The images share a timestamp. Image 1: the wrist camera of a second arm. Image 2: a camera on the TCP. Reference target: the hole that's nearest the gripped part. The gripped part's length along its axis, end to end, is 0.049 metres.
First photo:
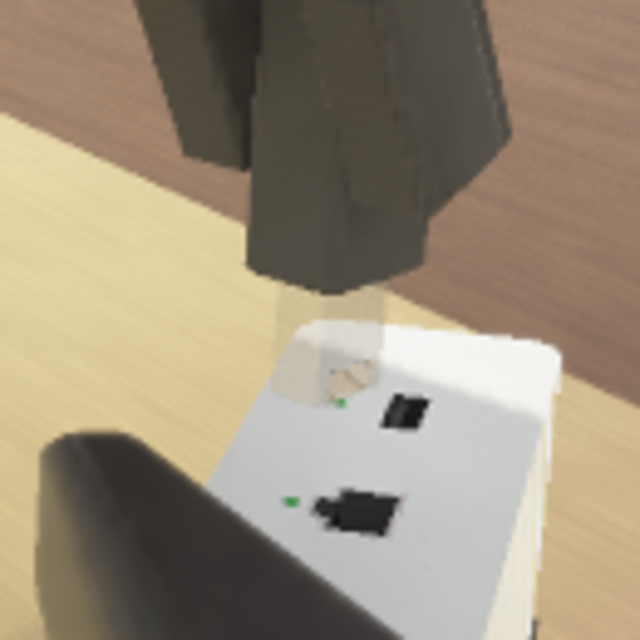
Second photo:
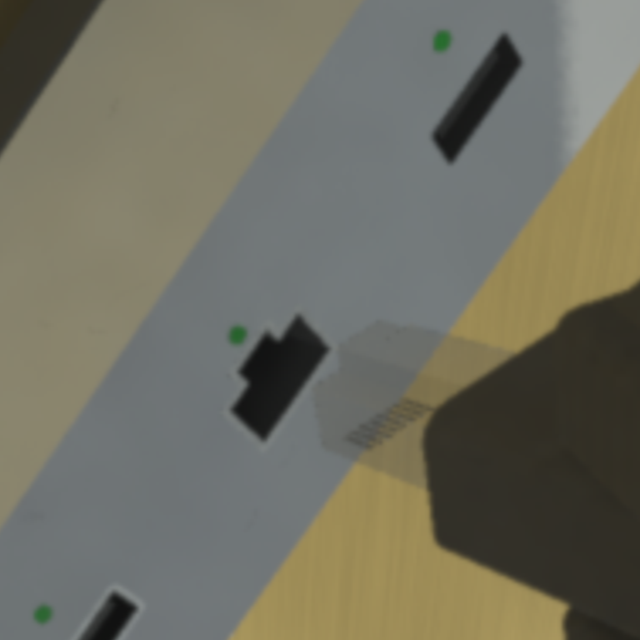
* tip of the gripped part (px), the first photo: [325, 390]
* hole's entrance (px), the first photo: [362, 512]
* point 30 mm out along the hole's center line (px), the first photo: [381, 271]
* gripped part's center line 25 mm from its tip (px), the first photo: [340, 184]
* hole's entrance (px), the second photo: [280, 379]
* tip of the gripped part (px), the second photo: [364, 386]
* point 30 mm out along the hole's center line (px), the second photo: [532, 467]
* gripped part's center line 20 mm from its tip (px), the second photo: [560, 451]
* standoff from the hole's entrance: 15 mm
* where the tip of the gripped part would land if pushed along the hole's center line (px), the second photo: [253, 349]
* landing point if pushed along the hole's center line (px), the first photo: [317, 505]

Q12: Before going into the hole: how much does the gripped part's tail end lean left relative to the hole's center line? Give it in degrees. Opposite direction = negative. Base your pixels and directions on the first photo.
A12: 0

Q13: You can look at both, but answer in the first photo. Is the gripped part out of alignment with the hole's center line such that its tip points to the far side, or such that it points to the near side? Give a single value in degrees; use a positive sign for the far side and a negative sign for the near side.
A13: 0

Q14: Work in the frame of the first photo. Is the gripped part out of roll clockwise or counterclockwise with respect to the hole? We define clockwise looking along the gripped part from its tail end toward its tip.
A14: clockwise

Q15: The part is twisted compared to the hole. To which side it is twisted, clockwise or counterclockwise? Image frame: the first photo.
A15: Clockwise

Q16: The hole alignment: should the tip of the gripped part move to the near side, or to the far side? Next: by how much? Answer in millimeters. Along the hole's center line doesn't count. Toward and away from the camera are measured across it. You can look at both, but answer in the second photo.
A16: far side, 5 mm

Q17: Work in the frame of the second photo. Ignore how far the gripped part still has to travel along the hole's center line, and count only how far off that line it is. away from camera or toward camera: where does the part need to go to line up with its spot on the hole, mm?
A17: away from camera, 5 mm
